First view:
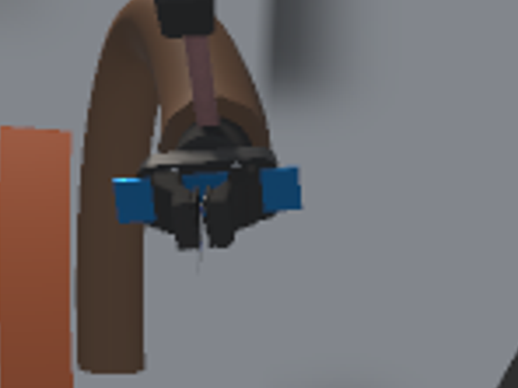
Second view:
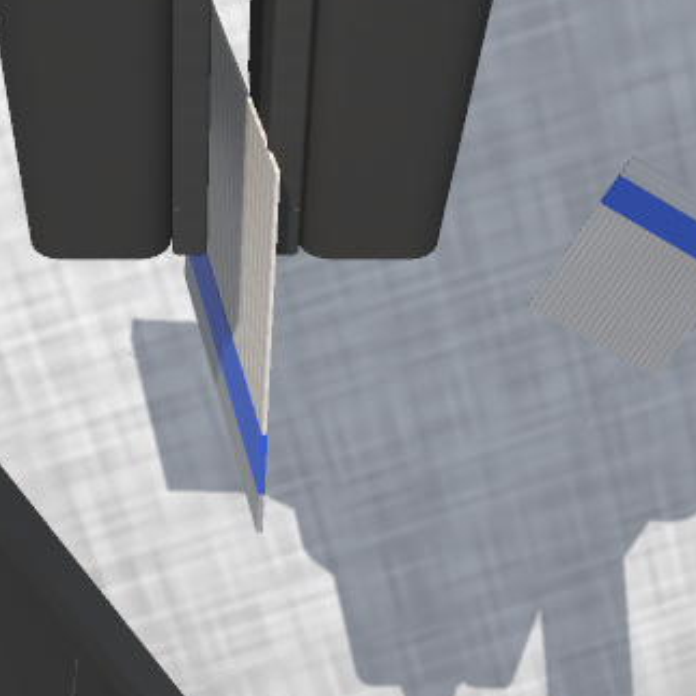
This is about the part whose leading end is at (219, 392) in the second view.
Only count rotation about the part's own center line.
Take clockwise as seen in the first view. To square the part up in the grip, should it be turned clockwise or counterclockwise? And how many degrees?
counterclockwise, 10 deg

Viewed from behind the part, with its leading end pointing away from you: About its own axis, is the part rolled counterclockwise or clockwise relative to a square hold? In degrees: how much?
counterclockwise, 10 deg

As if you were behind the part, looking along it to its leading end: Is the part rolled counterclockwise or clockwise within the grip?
counterclockwise
